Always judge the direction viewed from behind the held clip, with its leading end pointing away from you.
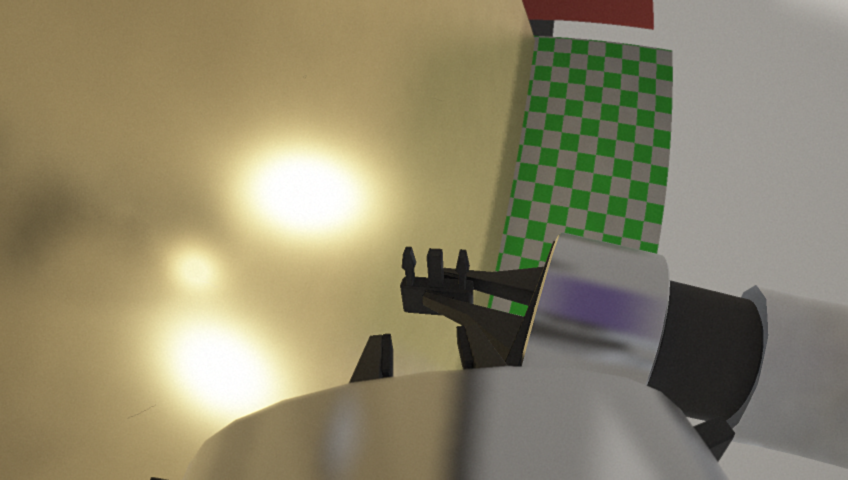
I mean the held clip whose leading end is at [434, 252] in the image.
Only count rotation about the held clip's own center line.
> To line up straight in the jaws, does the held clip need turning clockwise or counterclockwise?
counterclockwise
